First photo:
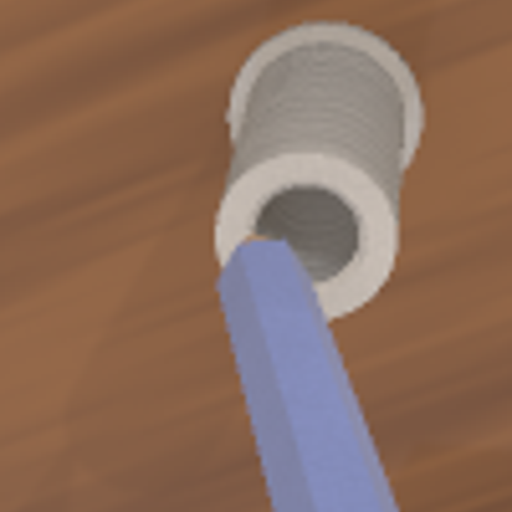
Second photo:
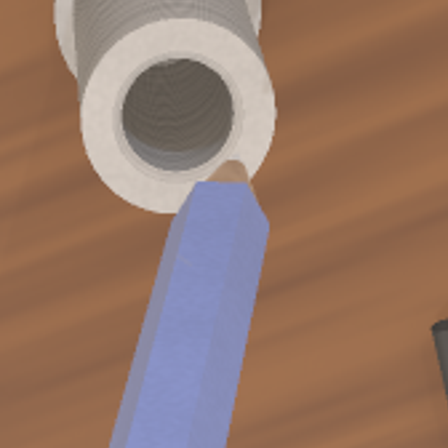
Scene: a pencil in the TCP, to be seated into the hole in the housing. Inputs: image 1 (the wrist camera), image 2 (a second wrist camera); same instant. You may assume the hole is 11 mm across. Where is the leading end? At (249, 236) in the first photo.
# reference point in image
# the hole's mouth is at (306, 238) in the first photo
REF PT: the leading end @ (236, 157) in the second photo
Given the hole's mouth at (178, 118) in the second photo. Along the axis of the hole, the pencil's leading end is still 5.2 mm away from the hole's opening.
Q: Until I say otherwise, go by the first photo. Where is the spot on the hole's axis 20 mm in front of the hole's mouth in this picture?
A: (294, 312)
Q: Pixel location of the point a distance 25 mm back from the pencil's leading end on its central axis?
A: (272, 308)
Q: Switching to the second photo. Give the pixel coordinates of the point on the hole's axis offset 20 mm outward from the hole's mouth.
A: (190, 181)
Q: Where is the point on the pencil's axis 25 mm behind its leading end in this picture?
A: (210, 266)
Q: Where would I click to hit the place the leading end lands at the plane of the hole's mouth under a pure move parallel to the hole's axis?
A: (232, 141)
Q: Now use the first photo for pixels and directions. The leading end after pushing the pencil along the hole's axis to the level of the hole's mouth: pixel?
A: (253, 218)
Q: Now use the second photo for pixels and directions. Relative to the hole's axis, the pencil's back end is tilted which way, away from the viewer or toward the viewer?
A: Away
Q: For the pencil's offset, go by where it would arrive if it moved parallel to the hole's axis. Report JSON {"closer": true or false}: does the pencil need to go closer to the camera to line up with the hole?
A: {"closer": true}
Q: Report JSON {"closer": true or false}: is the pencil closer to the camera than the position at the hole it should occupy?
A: {"closer": false}
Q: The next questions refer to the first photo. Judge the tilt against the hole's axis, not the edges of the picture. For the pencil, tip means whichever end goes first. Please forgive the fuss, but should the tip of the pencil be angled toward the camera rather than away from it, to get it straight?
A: Yes
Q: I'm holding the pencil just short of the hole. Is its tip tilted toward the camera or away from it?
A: Away from the camera.
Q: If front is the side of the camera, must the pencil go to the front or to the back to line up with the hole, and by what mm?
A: To the back, 1 mm.
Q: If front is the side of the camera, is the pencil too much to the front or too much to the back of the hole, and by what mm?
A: Too much to the front, 1 mm.
